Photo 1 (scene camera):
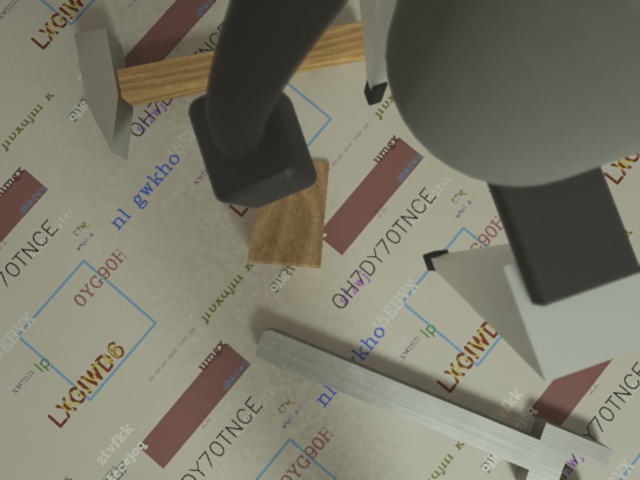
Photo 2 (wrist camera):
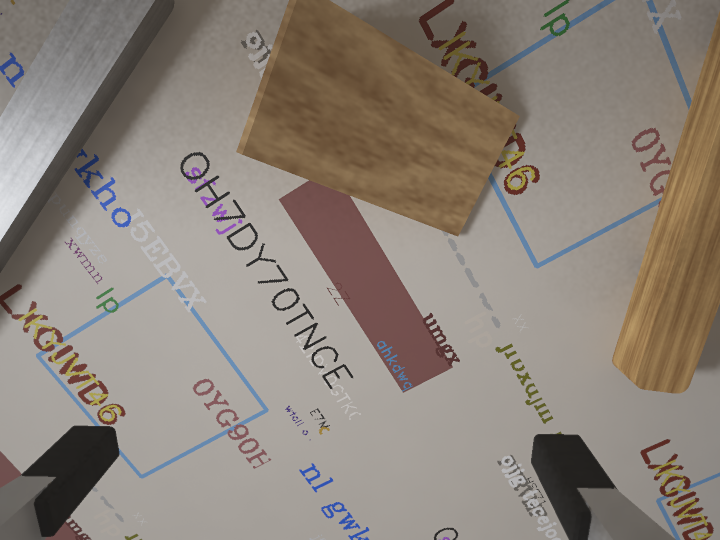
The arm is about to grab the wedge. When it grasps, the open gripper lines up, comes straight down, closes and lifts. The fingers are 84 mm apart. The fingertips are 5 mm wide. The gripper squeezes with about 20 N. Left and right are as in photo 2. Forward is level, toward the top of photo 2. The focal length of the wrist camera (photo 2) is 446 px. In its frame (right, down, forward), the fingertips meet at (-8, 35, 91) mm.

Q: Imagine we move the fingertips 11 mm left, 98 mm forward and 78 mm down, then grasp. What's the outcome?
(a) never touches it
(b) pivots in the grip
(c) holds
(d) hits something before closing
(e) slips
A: e

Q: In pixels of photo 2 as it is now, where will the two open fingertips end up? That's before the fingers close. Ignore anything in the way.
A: (174, 14) and (441, 12)

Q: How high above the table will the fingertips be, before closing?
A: 26 mm

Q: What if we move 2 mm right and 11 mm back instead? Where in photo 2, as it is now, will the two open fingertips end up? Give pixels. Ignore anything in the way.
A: (135, 486) and (535, 495)

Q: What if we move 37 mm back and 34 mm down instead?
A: (198, 476) and (479, 482)
